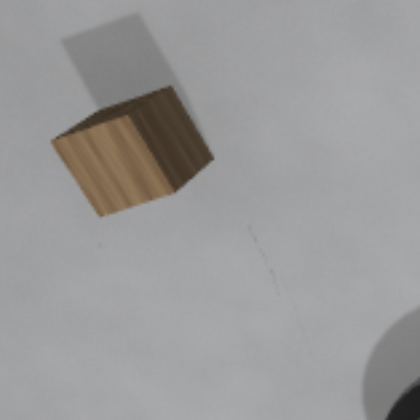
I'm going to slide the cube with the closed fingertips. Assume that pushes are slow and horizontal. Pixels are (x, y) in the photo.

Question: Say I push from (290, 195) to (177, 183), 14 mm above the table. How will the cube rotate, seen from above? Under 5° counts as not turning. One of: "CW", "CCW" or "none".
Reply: CW
